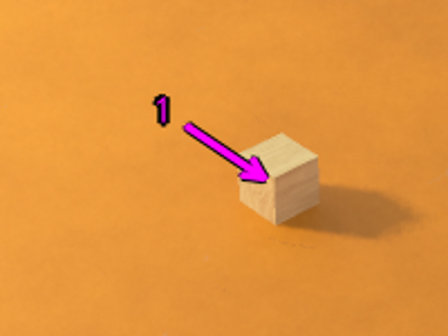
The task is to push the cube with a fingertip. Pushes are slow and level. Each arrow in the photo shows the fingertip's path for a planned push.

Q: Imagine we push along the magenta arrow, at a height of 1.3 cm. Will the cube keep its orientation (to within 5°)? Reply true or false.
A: false
